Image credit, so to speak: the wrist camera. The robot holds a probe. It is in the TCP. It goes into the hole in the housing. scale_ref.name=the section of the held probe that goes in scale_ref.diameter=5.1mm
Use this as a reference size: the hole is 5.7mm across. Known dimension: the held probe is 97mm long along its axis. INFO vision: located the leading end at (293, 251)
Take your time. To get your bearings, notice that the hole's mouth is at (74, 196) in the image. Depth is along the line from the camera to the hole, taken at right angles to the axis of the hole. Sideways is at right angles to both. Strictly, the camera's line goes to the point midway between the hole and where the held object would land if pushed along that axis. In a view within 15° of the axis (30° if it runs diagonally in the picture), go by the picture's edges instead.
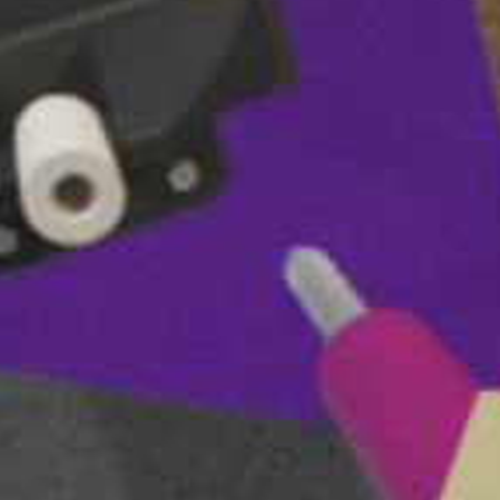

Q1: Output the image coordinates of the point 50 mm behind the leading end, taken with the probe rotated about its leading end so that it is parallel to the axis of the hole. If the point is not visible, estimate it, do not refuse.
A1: (414, 428)
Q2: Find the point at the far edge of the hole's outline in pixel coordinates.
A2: (83, 215)
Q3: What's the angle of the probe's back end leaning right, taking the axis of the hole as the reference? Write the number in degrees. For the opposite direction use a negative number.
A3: 0
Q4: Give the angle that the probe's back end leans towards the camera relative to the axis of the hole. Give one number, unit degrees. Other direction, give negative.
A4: 1
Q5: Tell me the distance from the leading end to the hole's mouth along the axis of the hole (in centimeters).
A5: 2.24 cm
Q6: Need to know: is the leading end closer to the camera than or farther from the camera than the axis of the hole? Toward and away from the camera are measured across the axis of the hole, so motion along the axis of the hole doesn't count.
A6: Farther
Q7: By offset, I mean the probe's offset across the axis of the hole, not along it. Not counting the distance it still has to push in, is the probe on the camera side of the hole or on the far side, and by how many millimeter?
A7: On the far side, 10.7 mm.
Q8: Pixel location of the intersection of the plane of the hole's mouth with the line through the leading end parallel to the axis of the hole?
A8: (258, 200)
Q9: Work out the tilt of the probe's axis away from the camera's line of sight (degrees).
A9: 21°
